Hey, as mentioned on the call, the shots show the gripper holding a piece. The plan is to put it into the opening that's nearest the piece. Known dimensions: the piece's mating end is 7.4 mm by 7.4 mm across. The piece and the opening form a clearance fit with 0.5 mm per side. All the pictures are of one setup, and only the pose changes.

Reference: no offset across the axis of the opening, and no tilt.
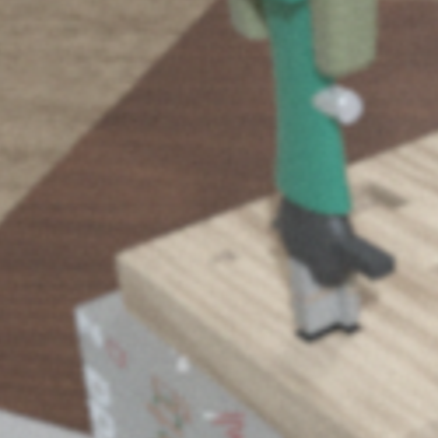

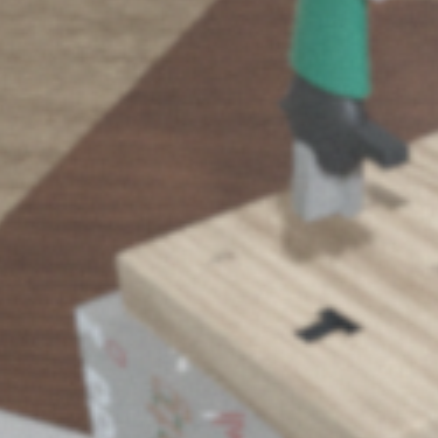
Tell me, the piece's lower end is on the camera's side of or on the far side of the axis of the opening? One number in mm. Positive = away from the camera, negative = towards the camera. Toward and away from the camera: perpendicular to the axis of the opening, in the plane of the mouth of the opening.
-3
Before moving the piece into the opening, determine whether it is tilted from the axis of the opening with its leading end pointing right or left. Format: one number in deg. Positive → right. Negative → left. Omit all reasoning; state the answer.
-6
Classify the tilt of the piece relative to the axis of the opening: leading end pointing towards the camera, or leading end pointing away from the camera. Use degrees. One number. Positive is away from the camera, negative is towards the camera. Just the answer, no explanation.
2
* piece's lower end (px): (322, 209)

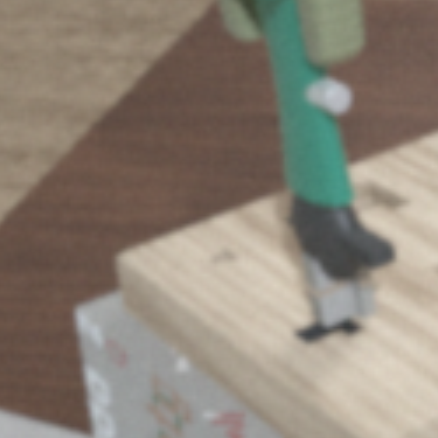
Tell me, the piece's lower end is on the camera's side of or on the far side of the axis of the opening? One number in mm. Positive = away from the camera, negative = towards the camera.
2
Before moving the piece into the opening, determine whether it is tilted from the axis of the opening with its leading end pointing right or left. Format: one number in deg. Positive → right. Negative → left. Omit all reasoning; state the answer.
5
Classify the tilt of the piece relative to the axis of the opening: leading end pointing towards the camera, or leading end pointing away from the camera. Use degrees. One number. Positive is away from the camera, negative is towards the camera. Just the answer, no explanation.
-3
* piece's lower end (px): (341, 314)
